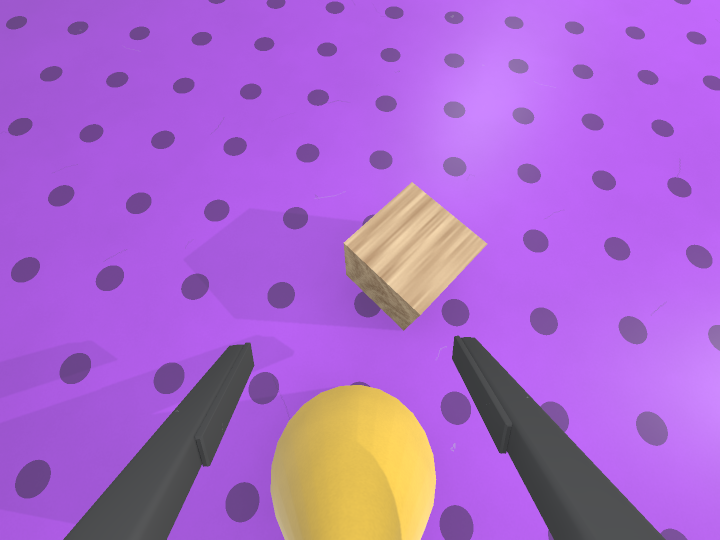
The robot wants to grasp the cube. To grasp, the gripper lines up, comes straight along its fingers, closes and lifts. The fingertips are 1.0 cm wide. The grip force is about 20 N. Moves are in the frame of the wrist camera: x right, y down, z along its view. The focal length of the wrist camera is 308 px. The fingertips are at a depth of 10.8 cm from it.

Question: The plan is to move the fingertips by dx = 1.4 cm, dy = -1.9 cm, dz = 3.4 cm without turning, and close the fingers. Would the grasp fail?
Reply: Yes
